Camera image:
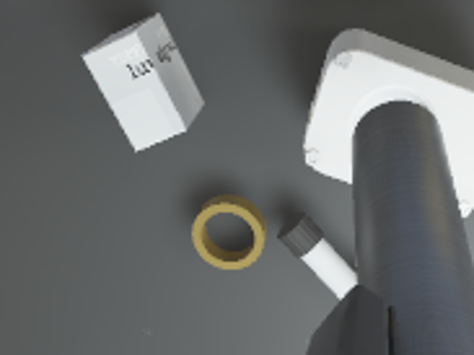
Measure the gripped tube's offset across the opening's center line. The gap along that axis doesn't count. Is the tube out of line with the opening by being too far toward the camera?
Yes
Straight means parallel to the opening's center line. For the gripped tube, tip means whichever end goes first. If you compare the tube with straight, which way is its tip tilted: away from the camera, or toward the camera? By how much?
Toward the camera, 10 degrees
